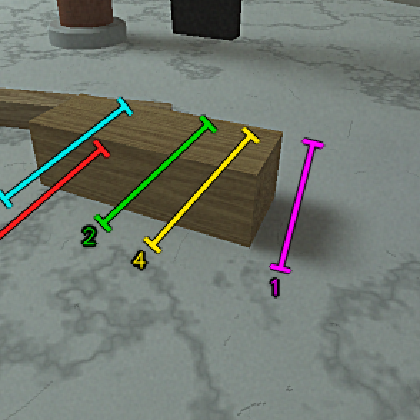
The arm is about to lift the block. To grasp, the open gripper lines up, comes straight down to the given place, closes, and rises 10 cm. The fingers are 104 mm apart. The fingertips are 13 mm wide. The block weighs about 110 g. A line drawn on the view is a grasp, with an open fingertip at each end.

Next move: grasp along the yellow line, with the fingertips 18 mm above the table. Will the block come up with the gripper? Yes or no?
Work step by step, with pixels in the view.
Open fingertips: (152, 245) and (250, 135)
Way in: clear.
The fingers overlap it by 20 mm from their tips.
Width at the pads: 42 mm
Once gripped, the pads press on it head-on.
Weight: about 110 g
Center of mass: (153, 159), 33 mm horizontally from the middle of where it's gripped
The pads can hold that.
Answer: Yes
